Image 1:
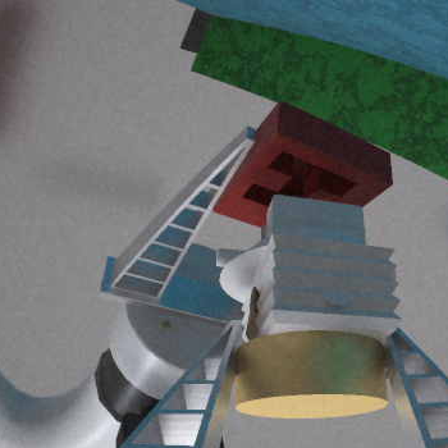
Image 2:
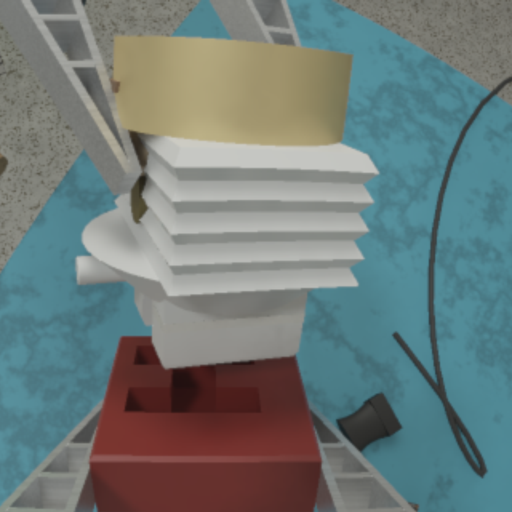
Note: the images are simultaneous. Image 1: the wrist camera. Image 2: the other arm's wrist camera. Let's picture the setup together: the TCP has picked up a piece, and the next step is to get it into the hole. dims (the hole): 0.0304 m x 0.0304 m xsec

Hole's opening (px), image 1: [297, 190]
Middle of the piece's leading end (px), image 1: [306, 222]
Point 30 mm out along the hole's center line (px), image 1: [294, 263]
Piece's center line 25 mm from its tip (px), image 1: [308, 287]
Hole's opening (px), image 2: [193, 375]
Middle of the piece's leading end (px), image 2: [211, 330]
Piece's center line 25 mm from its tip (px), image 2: [219, 227]
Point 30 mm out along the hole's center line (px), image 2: [192, 258]
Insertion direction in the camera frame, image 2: [0.00, 0.84, 0.54]
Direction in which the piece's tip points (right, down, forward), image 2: [-0.06, 0.83, 0.55]
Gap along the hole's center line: 12.4 mm
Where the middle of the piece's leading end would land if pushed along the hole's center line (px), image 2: [210, 375]
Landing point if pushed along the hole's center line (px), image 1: [307, 193]
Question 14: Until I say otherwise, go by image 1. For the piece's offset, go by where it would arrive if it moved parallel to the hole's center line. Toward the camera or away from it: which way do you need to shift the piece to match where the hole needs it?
Toward
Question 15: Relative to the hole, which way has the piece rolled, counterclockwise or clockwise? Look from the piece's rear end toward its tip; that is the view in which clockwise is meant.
Counterclockwise
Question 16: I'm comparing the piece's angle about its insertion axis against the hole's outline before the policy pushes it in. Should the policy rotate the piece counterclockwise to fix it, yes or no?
No.
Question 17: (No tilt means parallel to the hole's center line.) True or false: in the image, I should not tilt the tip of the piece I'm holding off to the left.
True
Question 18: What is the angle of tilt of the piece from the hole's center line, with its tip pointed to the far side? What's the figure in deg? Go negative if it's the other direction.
-2.1
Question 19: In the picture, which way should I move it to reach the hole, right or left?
left
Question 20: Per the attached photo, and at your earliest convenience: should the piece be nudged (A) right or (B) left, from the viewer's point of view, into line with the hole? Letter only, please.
B
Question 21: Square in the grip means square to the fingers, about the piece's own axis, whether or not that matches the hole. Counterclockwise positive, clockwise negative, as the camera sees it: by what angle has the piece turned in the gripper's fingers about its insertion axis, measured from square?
-16.2°
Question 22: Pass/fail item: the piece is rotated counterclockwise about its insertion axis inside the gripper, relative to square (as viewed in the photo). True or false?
False
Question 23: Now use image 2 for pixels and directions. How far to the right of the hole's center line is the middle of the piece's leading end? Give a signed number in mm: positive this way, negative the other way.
+4.2
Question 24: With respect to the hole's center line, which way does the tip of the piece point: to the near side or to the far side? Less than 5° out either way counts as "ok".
ok
